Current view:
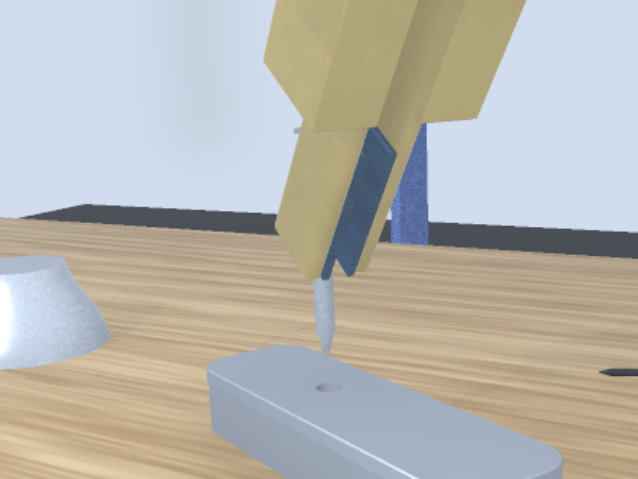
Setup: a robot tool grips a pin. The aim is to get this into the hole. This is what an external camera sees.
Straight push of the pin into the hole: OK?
Yes. It's lined up and straight, so guide it straight in.
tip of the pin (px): (326, 357)
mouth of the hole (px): (329, 387)
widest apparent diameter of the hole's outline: 26 px
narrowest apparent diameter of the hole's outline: 9 px
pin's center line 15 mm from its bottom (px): (324, 299)
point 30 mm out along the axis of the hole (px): (324, 271)
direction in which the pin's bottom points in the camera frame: [0.05, 0.97, 0.22]
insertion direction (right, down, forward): [0.04, 0.97, 0.22]
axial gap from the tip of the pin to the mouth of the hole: 0.0080 m
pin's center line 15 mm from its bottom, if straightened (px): (324, 299)
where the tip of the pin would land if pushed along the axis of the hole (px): (327, 387)
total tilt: 0°
